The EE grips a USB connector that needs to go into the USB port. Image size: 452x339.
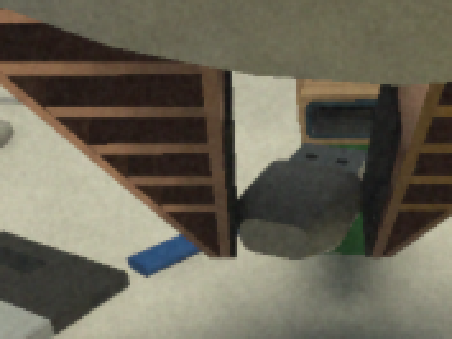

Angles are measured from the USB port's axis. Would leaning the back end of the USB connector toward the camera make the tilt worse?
No
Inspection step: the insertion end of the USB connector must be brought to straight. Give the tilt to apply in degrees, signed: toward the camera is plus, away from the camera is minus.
-2°
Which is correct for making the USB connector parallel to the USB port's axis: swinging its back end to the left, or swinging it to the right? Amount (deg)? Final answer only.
right, 13 degrees
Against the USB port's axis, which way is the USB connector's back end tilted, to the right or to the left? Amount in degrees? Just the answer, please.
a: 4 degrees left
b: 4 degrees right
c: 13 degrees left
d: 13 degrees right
c
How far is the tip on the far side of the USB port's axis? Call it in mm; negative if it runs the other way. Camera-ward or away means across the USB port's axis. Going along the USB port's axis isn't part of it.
1
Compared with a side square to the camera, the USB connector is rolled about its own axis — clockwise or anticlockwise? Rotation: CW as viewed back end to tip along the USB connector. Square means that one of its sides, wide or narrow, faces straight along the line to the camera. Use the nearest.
anticlockwise
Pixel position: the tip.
[336, 159]
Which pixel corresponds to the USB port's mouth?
[345, 119]
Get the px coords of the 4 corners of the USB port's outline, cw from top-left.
[310, 106], [380, 105], [379, 133], [311, 134]
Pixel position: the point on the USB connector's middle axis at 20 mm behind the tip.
[297, 209]
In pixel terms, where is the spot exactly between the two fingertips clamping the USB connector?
[299, 223]
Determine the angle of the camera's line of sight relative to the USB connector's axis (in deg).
27 degrees
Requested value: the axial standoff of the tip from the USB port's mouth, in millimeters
17 mm
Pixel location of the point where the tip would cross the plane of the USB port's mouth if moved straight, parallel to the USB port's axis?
[342, 123]
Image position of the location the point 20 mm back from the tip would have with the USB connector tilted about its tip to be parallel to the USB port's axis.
[328, 211]
